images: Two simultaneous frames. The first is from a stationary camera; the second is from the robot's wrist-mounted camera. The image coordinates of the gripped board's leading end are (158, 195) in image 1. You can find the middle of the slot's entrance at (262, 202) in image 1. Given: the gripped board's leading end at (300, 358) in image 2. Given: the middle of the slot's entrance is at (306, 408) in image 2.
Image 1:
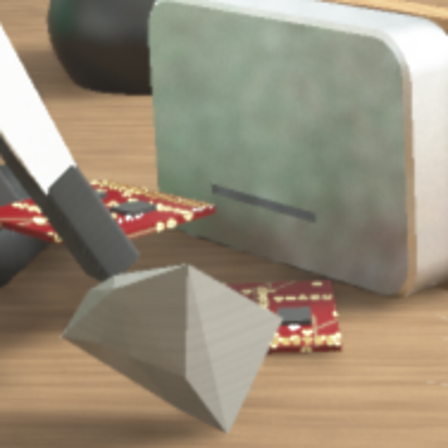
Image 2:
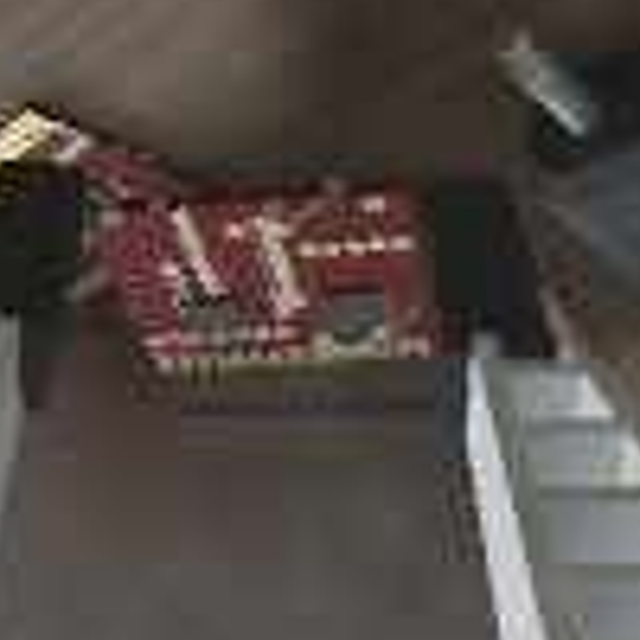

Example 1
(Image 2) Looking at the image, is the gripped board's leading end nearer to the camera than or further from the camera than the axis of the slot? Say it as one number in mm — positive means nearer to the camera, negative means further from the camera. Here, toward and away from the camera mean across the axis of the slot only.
+8

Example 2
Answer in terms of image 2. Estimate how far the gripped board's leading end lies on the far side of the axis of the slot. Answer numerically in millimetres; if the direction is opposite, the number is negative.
-8

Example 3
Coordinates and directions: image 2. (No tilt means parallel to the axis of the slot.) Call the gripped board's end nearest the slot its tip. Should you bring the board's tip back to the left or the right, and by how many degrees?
The left, 6.5°

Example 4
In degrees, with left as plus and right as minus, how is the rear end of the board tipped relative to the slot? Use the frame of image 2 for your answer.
+6.5°

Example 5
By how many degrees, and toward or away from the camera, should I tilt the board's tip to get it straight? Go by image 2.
2.0 degrees, toward the camera.

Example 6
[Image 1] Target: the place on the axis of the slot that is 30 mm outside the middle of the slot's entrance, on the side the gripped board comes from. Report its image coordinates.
(150, 237)

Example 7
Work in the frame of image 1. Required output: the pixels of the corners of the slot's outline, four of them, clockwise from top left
(211, 183), (315, 213), (315, 223), (211, 193)

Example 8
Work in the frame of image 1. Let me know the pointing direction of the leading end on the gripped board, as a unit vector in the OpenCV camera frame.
[0.73, -0.14, 0.67]

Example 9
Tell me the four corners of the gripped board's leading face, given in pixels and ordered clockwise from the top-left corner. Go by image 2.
(162, 360), (442, 340), (442, 353), (162, 373)

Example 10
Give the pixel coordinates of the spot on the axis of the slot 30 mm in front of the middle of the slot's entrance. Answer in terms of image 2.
(290, 284)

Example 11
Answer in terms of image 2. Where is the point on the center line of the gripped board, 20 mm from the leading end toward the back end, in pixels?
(267, 272)

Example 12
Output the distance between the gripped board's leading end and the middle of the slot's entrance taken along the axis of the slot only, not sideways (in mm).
27

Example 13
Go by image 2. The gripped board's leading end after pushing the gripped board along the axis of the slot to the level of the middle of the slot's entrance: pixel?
(314, 462)

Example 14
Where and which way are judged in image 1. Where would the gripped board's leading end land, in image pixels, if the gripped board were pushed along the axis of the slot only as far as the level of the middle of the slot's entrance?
(256, 166)

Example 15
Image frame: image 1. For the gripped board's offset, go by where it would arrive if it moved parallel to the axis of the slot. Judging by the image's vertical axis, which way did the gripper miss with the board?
Up
